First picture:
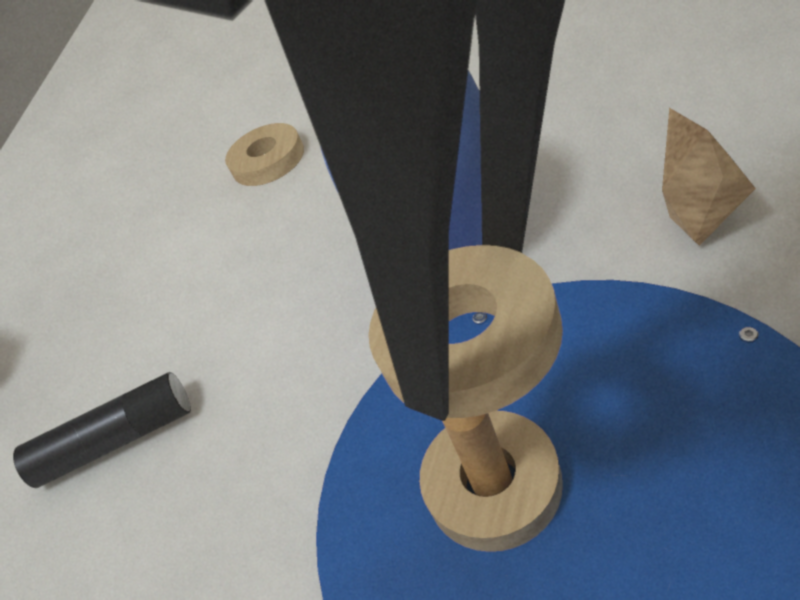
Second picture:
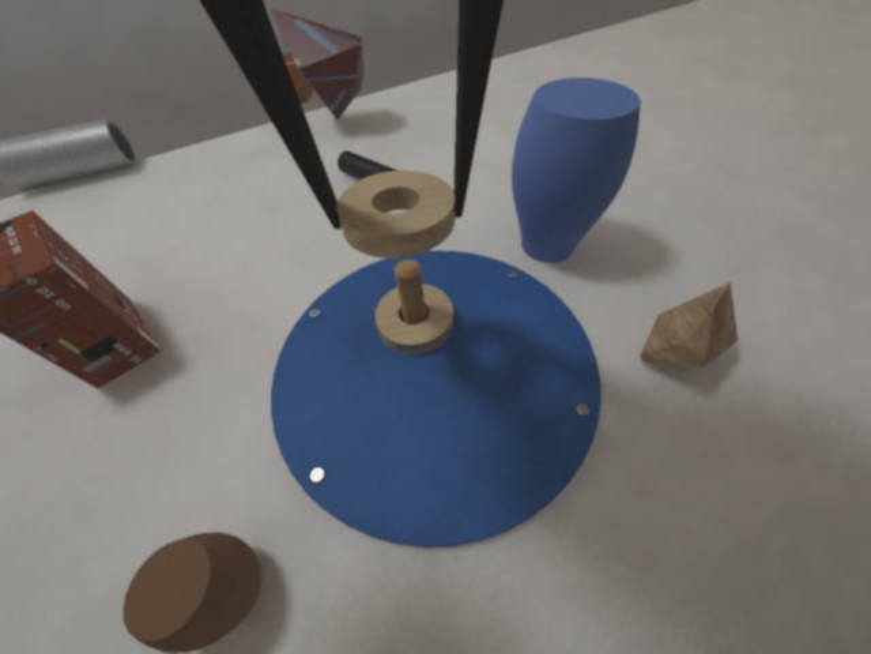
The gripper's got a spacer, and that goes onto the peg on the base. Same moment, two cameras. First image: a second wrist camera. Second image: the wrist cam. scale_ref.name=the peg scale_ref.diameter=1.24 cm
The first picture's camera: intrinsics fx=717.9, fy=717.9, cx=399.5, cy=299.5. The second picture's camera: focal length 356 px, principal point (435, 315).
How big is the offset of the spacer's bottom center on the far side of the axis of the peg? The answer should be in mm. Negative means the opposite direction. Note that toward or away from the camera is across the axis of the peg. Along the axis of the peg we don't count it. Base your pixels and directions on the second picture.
-10

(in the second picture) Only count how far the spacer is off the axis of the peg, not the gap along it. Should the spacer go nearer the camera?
No

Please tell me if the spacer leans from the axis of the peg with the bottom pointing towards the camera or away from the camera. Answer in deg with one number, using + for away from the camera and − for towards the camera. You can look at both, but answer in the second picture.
-3

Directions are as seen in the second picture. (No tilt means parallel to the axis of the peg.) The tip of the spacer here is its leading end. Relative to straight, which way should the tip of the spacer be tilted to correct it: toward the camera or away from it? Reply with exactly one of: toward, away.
away

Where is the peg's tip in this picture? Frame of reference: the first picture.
(463, 411)

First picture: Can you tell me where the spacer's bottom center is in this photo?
(469, 340)

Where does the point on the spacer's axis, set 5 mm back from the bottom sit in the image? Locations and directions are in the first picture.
(464, 326)

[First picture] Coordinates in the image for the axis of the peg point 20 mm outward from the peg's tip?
(445, 368)

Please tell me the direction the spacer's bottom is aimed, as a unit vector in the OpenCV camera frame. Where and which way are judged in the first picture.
[0.32, 0.66, 0.68]

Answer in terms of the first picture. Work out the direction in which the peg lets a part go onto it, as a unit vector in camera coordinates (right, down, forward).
[0.29, 0.65, 0.70]

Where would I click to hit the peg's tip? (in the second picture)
(407, 269)

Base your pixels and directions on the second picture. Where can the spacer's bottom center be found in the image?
(399, 222)

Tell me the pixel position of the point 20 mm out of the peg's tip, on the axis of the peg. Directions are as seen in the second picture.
(402, 235)

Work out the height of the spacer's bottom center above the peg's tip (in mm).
34

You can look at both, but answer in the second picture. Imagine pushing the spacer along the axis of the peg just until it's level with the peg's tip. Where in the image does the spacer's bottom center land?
(408, 284)

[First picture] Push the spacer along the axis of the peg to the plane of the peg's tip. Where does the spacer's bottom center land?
(498, 420)
